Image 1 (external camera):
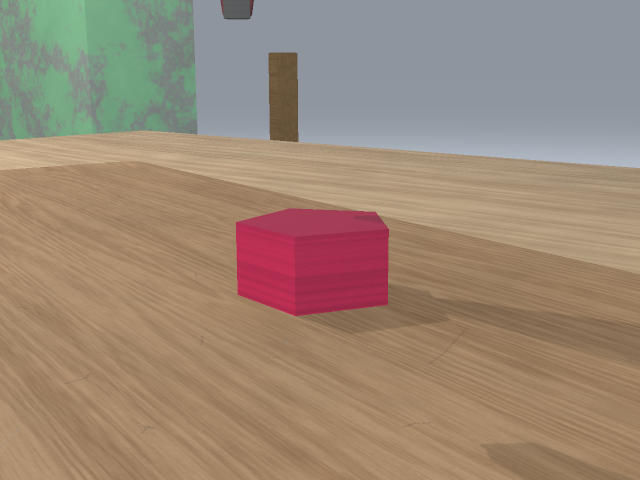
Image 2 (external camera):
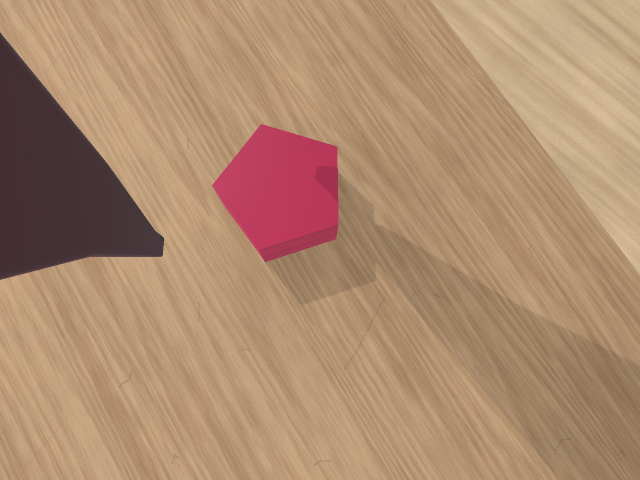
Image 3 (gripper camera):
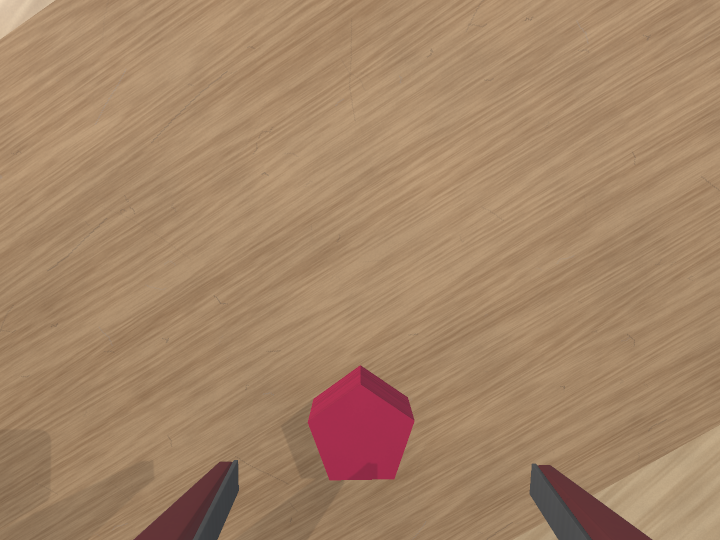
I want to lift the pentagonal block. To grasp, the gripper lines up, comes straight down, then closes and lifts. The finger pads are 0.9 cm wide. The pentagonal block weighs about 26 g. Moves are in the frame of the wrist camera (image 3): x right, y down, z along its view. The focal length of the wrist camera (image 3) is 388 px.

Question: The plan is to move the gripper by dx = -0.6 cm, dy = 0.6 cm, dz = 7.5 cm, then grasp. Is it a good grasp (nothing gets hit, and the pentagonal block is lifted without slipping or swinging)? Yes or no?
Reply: Yes
